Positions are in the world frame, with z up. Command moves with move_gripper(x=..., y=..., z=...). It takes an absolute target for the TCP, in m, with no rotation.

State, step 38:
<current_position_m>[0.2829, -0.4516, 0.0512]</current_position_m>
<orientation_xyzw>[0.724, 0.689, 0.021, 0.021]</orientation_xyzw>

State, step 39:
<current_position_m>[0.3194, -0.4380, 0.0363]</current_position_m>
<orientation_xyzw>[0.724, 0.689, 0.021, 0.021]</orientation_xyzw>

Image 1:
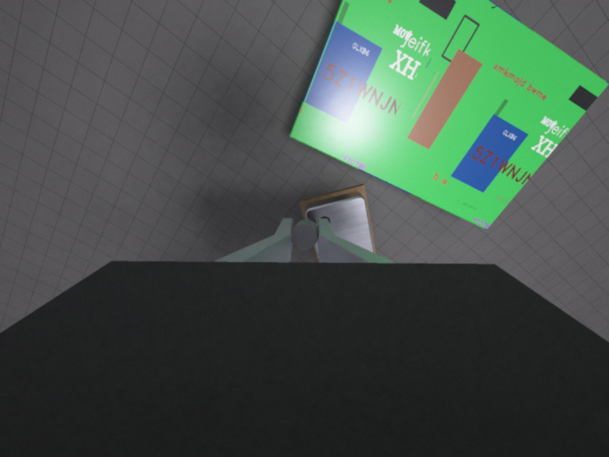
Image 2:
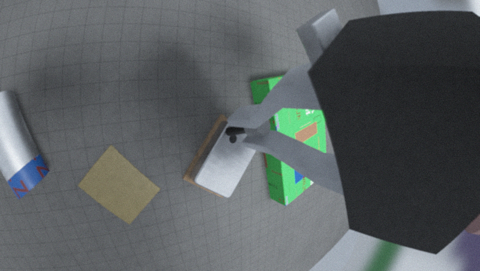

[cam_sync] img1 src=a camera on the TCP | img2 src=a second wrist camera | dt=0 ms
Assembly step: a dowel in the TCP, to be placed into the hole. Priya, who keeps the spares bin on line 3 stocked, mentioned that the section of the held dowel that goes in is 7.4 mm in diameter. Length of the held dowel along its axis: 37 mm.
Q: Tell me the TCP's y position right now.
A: -0.4380
